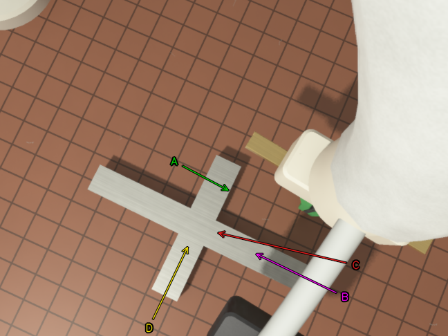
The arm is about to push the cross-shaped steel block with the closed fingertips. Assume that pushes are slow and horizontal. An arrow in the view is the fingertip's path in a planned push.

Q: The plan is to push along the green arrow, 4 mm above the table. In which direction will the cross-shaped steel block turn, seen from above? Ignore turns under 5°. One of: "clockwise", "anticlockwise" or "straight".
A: clockwise

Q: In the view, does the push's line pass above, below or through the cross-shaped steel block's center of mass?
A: Above it

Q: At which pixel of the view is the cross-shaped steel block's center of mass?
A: [197, 227]

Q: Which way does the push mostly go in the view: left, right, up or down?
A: right

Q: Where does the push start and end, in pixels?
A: From [182, 166] to [227, 190]
